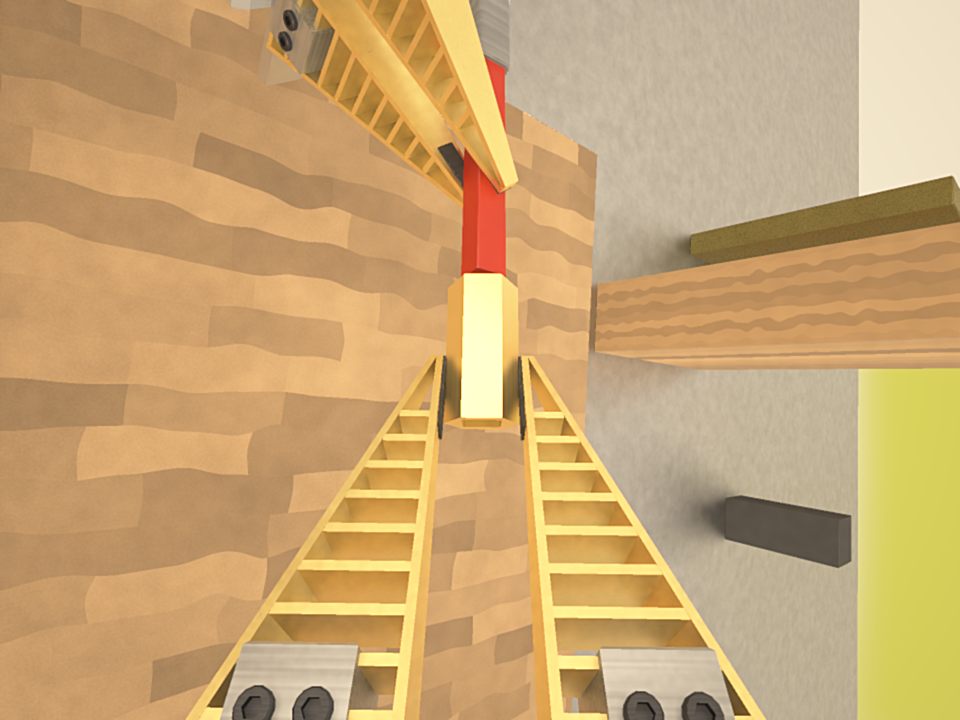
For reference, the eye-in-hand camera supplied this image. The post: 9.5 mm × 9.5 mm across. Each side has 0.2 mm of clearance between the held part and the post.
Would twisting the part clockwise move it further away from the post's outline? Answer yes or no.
No
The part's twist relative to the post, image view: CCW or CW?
CCW
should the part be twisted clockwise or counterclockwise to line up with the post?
clockwise
